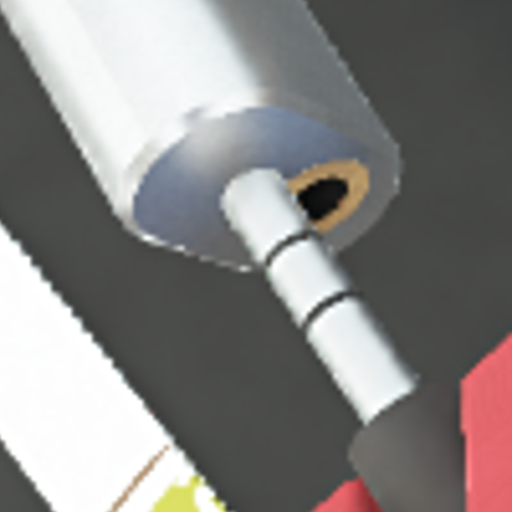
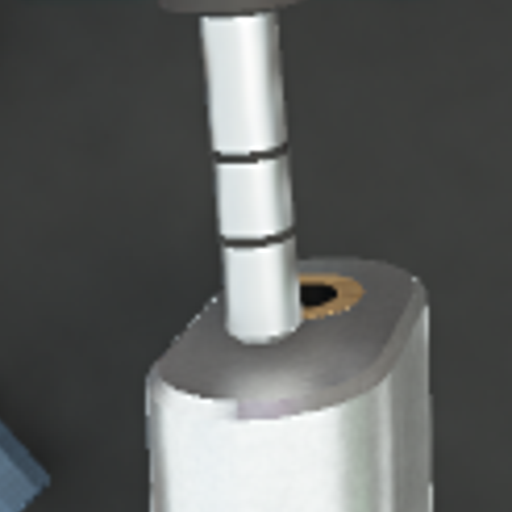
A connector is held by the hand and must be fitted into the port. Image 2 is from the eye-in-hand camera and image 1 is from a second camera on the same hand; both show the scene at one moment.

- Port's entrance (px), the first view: x=316, y=201
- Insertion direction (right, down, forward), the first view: [-0.51, -0.80, 0.31]
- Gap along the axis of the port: 1 mm
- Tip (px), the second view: x=266, y=334

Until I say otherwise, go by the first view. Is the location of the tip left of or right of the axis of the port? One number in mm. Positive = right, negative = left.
-5

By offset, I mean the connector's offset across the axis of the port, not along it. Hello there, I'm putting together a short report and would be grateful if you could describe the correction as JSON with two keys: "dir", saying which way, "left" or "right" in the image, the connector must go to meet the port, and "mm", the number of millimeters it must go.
{"dir": "right", "mm": 5}
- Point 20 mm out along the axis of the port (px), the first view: x=411, y=354
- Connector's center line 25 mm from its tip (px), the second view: x=242, y=58

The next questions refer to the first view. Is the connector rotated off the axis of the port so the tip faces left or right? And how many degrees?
Left, 2 deg

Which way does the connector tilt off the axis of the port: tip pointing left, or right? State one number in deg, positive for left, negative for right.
2
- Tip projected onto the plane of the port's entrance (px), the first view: x=240, y=174

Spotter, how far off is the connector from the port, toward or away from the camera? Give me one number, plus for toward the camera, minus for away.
+11 mm

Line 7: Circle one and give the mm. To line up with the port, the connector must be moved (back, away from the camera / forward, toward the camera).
Back, away from the camera, 11 mm
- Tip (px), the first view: x=246, y=184
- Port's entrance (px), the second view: x=300, y=296
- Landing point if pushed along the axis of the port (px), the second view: x=266, y=348
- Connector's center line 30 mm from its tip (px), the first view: x=407, y=425
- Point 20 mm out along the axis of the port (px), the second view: x=292, y=96

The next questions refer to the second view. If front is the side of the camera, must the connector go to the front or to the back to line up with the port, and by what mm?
To the back, 12 mm.

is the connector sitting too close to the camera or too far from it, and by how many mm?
too close to the camera, 12 mm
